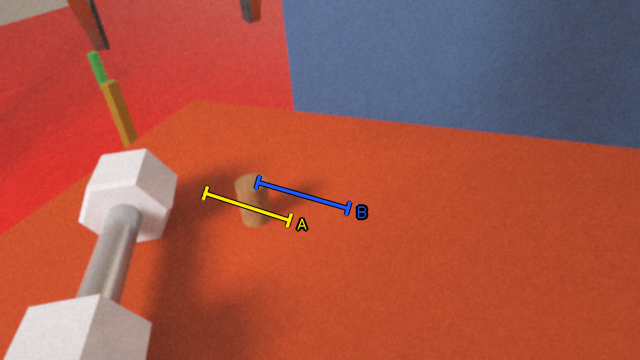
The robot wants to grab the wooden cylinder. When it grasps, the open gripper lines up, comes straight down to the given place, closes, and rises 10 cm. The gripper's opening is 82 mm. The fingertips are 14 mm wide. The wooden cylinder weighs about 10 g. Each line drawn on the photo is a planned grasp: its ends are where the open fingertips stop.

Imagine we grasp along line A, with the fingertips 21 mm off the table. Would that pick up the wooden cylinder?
Yes
